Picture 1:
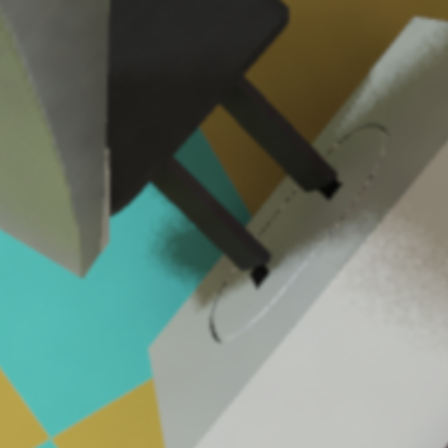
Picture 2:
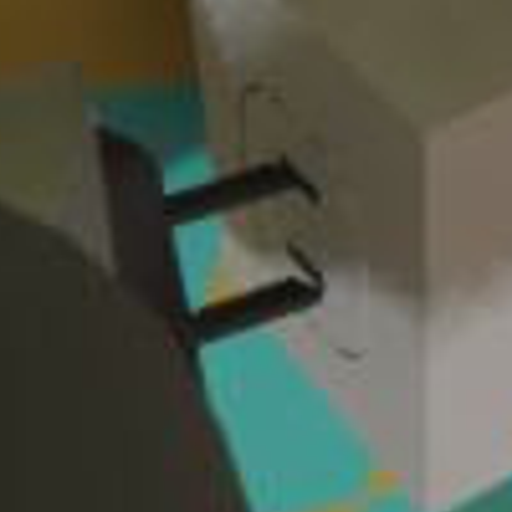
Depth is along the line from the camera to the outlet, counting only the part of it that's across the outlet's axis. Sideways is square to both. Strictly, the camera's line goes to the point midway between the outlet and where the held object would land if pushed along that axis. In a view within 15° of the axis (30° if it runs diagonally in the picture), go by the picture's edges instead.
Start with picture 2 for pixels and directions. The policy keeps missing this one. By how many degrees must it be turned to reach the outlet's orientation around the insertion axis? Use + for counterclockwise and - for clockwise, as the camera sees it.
-26°
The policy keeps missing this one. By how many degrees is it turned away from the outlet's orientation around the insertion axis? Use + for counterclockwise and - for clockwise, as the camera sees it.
26°
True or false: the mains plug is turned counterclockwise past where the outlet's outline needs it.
True
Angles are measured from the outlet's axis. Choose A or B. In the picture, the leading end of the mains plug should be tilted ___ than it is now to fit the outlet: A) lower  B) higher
B
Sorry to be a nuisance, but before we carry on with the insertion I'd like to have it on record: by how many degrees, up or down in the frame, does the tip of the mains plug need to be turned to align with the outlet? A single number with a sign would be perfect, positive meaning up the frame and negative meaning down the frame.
+6°
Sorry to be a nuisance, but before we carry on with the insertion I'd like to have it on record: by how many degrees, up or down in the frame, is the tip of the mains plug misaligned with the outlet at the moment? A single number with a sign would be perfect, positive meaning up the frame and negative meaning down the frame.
-6°
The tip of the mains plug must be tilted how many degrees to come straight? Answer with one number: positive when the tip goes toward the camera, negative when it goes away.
+3°
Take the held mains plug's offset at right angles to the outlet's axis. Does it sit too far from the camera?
No.
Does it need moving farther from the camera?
Yes.
